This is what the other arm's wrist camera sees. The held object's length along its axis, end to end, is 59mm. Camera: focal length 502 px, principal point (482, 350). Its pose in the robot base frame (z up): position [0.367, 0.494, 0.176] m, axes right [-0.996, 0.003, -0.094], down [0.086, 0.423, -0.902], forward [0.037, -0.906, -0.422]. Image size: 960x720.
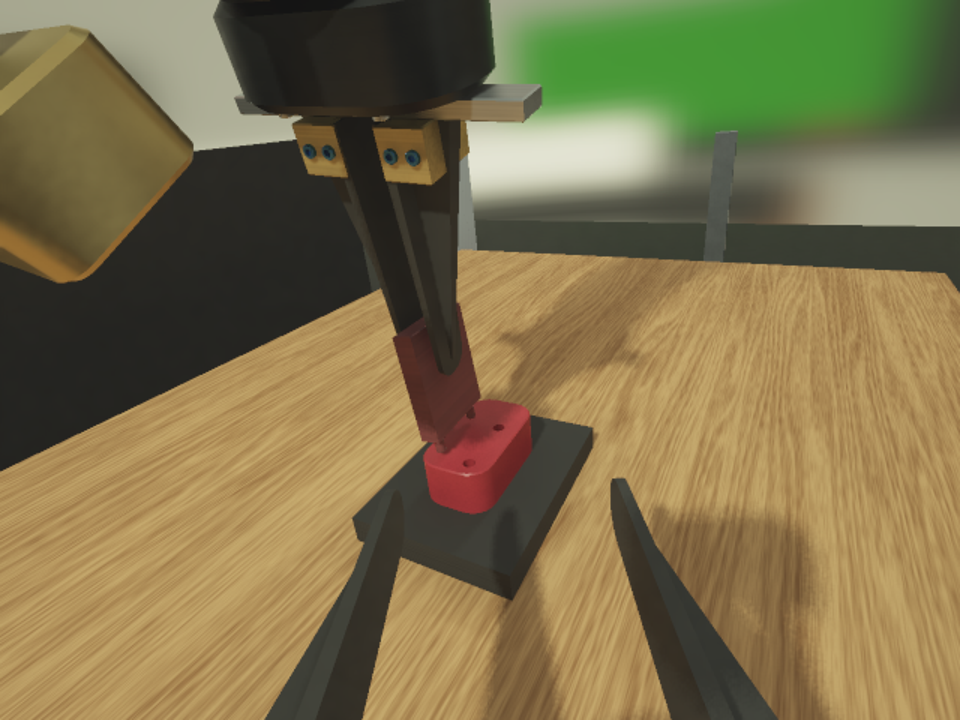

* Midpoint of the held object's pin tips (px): (457, 433)
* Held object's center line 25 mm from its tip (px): (445, 387)
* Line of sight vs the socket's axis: 54°
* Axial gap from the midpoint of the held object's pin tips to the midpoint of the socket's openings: 2.8 mm
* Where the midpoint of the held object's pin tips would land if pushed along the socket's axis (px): (457, 438)
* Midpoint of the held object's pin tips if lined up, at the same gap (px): (484, 439)

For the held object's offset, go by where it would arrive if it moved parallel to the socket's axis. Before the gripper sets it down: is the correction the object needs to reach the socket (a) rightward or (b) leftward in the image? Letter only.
a

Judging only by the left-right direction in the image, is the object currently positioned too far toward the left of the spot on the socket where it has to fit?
Yes

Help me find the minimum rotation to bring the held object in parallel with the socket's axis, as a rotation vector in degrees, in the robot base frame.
[-3, -6, 0]

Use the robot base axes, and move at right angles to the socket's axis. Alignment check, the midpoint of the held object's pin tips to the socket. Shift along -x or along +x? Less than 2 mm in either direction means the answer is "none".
-x

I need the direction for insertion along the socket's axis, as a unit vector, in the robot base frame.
[0.00, 0.00, -1.00]

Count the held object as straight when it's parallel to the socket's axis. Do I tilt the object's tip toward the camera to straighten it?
No.

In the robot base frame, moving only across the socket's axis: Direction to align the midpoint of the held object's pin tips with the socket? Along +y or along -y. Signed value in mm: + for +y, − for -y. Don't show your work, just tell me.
7.1

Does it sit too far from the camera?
Yes.

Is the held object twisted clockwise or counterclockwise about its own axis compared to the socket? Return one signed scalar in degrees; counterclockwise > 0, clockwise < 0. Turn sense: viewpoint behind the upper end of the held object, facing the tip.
2

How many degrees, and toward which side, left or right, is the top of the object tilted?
6 degrees, left

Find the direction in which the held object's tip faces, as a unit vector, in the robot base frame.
[-0.11, 0.06, -0.99]
